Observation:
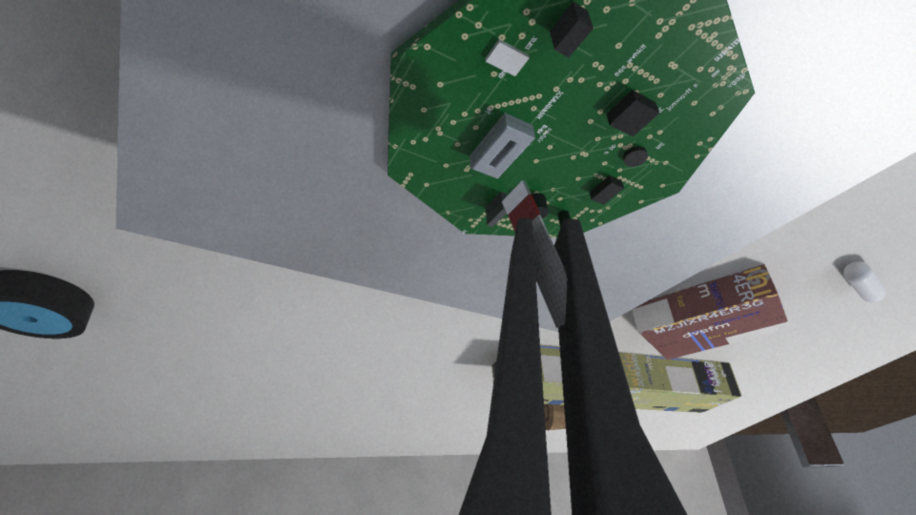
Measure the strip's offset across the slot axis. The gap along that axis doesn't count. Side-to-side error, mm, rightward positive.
2 mm
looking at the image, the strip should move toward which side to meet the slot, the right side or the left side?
the left side
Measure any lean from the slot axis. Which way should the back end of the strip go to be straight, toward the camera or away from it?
Toward the camera, by 13°.
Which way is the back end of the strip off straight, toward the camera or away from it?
Away from the camera, by 13°.
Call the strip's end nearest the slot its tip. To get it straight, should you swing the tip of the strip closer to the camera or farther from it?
farther
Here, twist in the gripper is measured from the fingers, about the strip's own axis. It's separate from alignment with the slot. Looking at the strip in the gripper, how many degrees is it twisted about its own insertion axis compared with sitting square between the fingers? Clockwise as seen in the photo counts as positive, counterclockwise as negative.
30°
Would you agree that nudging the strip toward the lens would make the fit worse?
No
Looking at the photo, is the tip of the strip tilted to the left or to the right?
To the left.
